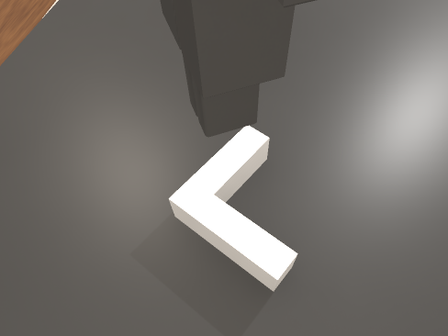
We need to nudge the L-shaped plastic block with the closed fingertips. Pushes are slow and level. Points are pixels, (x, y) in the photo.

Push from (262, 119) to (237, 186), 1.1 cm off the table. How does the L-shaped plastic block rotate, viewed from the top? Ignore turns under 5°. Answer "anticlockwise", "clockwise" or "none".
none
